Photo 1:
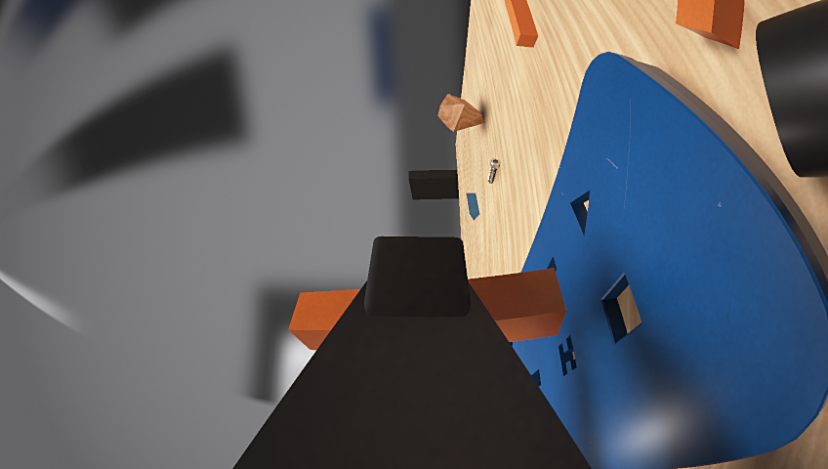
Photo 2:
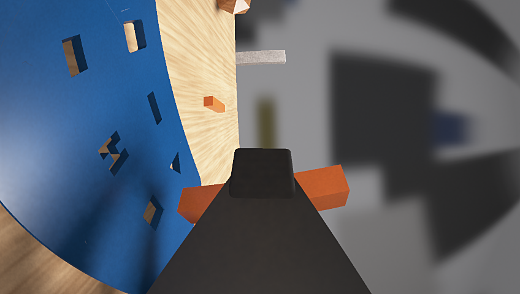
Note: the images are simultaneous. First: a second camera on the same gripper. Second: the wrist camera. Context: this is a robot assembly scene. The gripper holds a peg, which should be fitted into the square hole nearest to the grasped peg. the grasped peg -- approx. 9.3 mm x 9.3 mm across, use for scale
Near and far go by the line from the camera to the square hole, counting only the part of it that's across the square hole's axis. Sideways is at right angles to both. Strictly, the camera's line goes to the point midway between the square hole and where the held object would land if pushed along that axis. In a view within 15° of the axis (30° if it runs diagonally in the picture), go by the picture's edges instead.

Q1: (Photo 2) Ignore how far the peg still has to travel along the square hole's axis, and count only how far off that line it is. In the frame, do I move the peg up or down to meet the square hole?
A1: down

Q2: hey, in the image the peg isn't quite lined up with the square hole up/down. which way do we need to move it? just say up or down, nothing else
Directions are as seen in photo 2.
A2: down

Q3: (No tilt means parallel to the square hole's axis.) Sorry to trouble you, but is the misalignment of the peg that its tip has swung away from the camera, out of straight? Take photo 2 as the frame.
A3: Yes

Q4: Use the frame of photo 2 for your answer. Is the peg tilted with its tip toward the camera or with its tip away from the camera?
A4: It's tilted 8.3° with its tip away from the camera.

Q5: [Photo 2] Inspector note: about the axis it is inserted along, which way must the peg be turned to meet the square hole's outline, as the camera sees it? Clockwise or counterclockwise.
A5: clockwise

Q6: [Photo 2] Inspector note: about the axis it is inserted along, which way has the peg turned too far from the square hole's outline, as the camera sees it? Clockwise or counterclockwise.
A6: counterclockwise

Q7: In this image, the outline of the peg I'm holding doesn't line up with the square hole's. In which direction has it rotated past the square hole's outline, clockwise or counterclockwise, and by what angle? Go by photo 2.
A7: Counterclockwise, 6.2°.

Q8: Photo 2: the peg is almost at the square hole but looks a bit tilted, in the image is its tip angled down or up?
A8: its tip is angled down.

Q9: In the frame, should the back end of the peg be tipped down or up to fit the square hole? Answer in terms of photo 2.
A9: down

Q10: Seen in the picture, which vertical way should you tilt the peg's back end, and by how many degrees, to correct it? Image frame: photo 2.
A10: Down, 5.6°

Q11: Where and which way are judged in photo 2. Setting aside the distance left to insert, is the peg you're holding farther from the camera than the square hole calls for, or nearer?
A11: Farther

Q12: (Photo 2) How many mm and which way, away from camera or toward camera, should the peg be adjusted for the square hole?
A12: 1.0 mm toward the camera.
